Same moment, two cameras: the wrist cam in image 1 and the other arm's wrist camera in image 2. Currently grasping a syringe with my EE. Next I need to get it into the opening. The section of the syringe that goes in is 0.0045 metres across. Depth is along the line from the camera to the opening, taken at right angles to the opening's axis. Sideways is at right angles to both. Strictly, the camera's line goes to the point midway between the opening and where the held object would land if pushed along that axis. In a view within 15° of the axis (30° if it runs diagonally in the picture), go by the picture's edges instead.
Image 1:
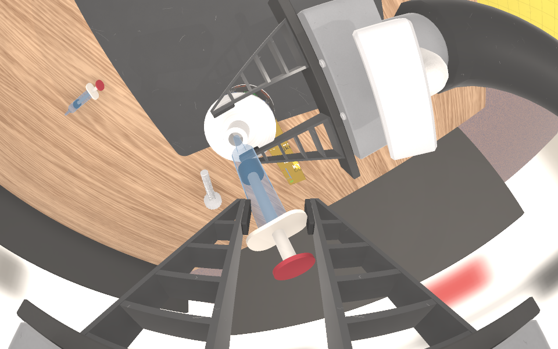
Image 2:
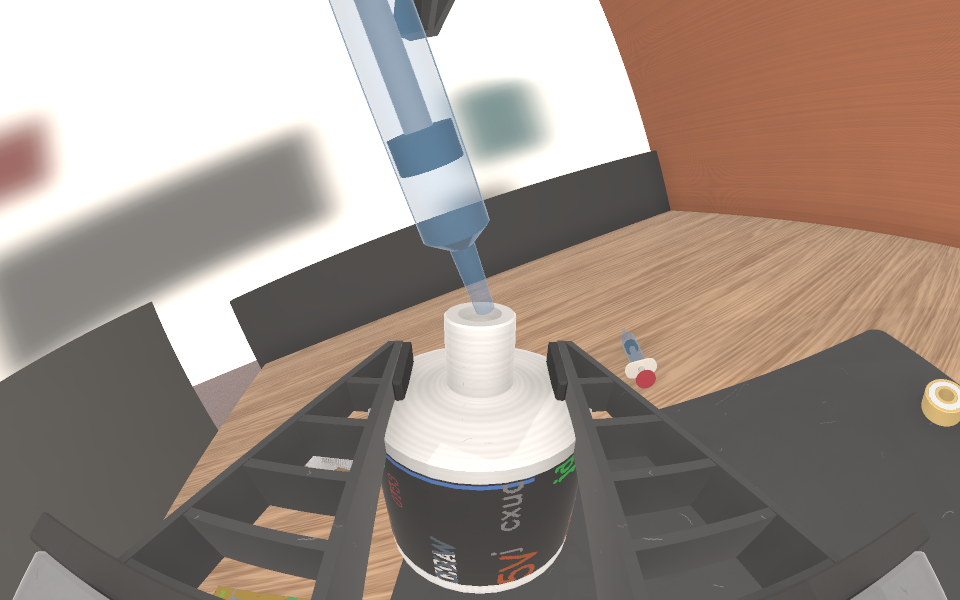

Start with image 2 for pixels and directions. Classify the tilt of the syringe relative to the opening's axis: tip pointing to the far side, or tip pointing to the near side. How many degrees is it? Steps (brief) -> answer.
If it were straight, the syringe would be seen about 70° from end-on
It's seen about 58° from end-on
Its tail end leans 70 - 58 = 12° to the near side, so its tip points to the far side
=> far side, 12°
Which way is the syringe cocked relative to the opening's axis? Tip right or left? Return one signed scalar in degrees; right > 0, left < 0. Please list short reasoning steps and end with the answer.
Tip at (485, 309)
50 mm back along its center line: (385, 38)
If it were straight, that would be at (485, 35)
The difference has a component of 93.6 px left
At about 6.23 px/mm, that's 93.6 / 6.23 = 15.0 mm
Its tail end leans asin(15.0 / 50) = 17° that way, so its tip points right
=> 17
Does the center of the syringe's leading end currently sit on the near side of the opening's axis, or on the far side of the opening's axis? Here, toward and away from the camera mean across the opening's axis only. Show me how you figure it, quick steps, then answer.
Image 2: tip at (485, 309), opening at (479, 313)
Image 1: tip at (236, 137), opening at (235, 139)
Let g be the gap along the axis, d the offset away from image 2's camera, and s the offset to the right in image 2
s ≈ 1.0 mm
In image 2 it looks 0.7 mm out along the axis: 0.93 g + 0.36 d = 0.7
In image 1 it looks 0.0 mm across the axis (right is positive): -0.67 d - 0.75 s = 0.0
Solving: g = 1.2 mm, d = -1.1 mm
=> near side
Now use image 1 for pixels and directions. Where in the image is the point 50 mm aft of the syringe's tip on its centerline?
(263, 200)
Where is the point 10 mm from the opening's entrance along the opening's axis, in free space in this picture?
(233, 146)
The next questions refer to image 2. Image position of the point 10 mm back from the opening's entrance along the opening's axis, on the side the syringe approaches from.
(479, 262)
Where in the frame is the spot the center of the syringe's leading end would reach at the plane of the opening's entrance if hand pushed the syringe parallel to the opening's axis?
(485, 315)
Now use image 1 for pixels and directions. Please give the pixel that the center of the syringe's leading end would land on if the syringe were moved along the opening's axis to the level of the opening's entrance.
(236, 137)
